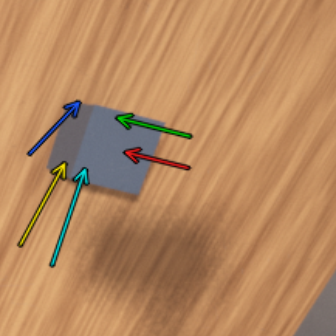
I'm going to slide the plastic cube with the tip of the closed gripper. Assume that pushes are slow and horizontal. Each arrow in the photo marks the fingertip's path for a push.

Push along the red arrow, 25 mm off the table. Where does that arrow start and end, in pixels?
From [188, 167] to [126, 152]

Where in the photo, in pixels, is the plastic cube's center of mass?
[100, 147]

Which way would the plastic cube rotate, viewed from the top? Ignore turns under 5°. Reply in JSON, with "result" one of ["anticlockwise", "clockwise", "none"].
{"result": "none"}
